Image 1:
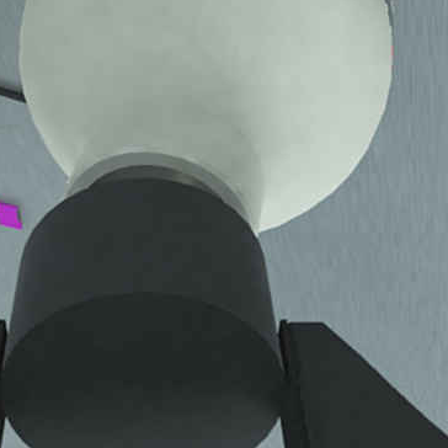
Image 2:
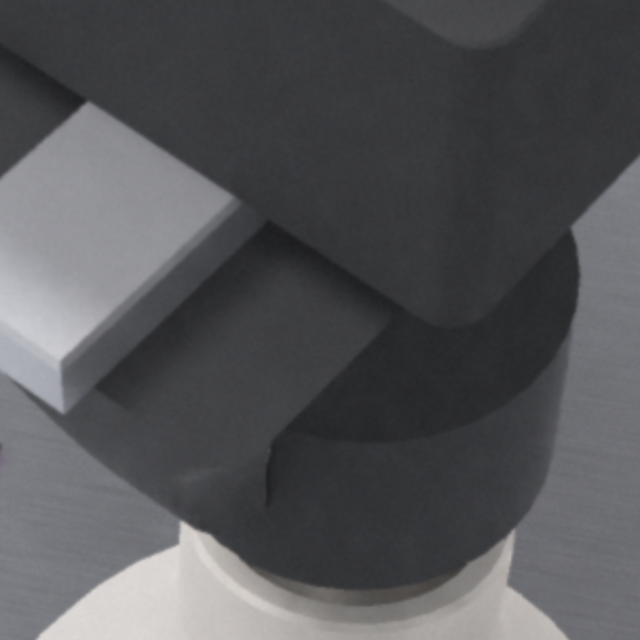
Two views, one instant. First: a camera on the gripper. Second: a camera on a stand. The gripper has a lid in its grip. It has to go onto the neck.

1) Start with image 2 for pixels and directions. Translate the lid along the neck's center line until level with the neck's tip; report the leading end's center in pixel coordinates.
(346, 501)
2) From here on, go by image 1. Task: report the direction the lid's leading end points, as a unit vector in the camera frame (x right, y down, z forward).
[0.00, -0.72, 0.69]
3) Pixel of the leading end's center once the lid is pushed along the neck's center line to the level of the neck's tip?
(155, 236)
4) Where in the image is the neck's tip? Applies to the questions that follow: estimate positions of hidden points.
(156, 233)
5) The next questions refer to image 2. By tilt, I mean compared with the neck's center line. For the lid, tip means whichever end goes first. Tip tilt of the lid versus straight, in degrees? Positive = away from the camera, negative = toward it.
+12°
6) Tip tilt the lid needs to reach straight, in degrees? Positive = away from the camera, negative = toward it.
-12°
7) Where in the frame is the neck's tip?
(350, 504)
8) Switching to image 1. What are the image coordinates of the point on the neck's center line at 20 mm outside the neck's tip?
(130, 322)
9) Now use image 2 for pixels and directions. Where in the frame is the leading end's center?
(356, 420)
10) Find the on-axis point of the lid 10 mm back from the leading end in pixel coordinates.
(360, 359)
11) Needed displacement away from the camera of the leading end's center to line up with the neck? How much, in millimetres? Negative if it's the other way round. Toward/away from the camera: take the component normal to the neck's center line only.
-0.3
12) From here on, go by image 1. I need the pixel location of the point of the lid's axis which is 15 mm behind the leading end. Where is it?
(142, 351)
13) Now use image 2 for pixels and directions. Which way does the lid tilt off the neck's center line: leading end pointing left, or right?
Right
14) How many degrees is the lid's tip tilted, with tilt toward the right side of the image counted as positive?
2°
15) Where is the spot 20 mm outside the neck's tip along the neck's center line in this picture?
(370, 353)
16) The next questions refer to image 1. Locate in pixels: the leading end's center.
(142, 283)
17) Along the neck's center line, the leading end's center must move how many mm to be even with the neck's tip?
11.0 mm
